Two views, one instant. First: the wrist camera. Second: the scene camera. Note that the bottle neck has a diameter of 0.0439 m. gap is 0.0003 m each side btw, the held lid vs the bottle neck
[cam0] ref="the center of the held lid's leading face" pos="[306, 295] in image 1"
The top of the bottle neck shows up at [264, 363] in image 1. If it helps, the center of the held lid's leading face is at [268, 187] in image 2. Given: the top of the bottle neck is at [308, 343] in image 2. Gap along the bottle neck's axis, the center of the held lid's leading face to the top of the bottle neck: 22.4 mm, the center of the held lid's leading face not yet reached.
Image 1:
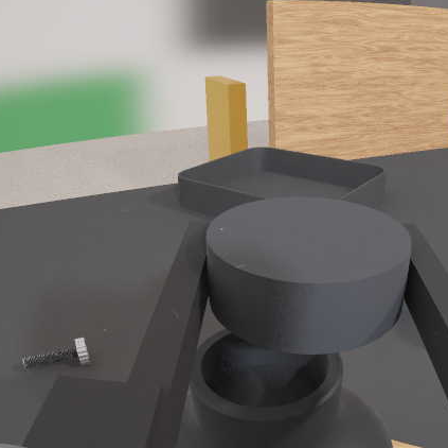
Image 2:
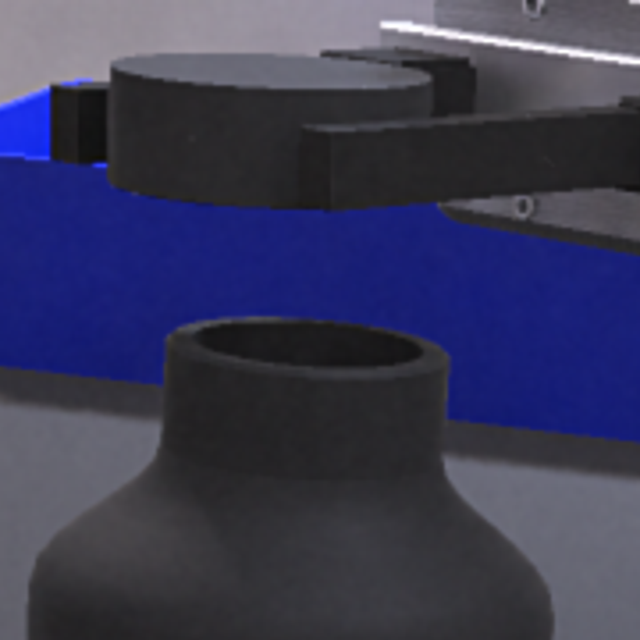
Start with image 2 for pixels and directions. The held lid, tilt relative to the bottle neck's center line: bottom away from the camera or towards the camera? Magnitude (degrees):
Towards, 1.6°
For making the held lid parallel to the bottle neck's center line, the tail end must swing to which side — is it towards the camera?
Yes
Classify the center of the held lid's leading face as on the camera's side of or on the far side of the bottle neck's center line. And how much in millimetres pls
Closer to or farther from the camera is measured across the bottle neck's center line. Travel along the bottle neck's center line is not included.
Far side, 8.4 mm
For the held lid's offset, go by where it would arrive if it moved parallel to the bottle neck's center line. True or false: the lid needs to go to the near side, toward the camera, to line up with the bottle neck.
True
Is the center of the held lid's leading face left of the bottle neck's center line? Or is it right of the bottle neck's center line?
Left
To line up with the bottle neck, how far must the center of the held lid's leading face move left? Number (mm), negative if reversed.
-7.6
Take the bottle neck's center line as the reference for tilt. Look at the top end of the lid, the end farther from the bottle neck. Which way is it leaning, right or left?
Left
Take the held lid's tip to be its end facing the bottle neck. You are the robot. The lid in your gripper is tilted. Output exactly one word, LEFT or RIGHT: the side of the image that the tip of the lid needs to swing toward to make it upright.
LEFT
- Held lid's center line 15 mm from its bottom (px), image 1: [308, 242]
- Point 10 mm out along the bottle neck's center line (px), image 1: [263, 334]
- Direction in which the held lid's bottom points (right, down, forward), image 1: [-0.02, 0.94, 0.33]
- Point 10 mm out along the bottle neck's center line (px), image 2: [312, 279]
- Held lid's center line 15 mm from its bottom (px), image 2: [271, 89]
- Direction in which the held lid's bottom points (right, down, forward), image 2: [-0.05, 0.96, 0.27]
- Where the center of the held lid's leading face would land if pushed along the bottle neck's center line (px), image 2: [259, 330]
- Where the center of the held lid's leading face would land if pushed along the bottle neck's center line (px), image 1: [305, 362]
